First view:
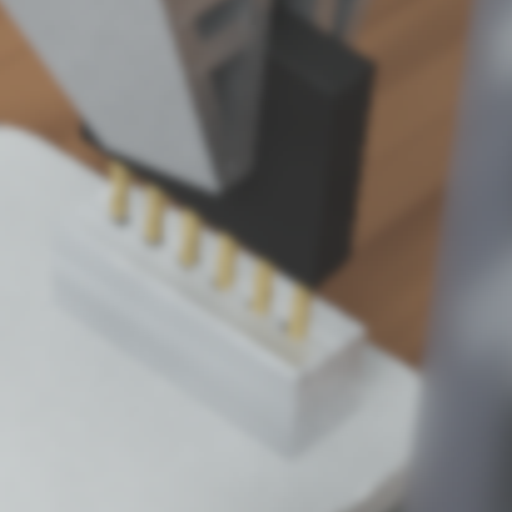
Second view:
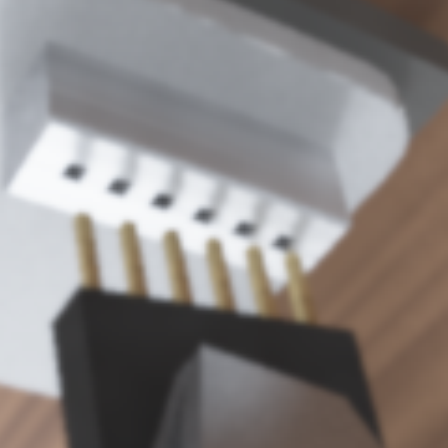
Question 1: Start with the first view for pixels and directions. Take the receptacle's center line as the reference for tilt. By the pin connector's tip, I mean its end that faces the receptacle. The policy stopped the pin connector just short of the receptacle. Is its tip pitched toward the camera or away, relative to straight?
Its tip is pitched away from the camera.

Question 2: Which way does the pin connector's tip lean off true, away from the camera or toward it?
Away

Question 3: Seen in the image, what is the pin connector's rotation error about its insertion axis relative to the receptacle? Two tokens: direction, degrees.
anticlockwise 2.6

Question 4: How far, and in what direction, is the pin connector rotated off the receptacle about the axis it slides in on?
2.6 degrees counterclockwise

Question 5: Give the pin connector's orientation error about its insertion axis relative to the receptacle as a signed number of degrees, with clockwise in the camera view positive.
-2.6°

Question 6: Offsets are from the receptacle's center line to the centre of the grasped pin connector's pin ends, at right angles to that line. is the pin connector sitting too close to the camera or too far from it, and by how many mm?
too close to the camera, 1.7 mm

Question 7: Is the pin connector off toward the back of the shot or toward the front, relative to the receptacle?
Toward the front

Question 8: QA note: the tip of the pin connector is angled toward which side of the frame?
Left

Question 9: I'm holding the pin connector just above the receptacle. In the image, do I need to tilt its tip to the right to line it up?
Yes

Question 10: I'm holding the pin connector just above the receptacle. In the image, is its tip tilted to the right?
No
